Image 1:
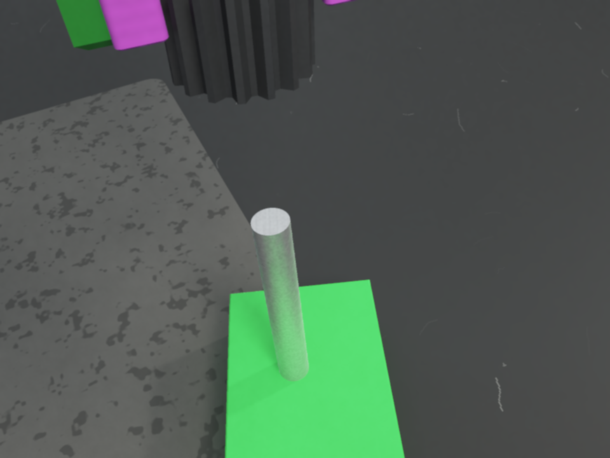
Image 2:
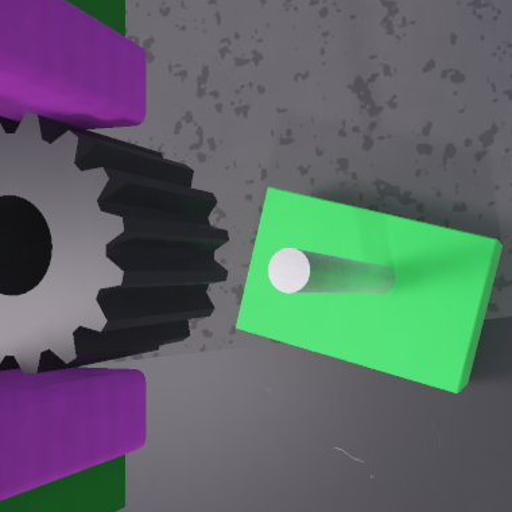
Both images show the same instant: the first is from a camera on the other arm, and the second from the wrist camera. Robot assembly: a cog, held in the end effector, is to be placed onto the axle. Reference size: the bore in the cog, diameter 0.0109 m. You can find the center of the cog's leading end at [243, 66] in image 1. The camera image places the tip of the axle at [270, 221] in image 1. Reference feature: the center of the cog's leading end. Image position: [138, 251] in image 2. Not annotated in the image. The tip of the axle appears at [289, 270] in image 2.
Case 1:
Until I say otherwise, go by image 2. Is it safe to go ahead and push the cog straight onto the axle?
No. Tilt the cog's rear end 3 degrees toward the top of the picture, pivoting on its leading end. Shift the cog 0.5 mm toward the bottom of the picture and 1.0 mm nearer to the camera. Then slide it straight on.
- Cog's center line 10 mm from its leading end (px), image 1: [237, 17]
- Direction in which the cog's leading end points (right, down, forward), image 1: [0.03, 0.73, 0.68]
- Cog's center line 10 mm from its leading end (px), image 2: [80, 248]
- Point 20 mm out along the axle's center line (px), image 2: [238, 265]
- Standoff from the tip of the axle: 43.8 mm
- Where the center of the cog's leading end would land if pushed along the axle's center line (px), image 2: [284, 267]
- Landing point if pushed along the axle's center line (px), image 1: [269, 224]

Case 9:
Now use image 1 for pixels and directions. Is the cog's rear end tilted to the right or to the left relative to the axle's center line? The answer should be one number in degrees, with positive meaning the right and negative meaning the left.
3

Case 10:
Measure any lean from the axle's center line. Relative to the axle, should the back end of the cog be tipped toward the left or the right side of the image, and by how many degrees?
Toward the left side, 3 degrees
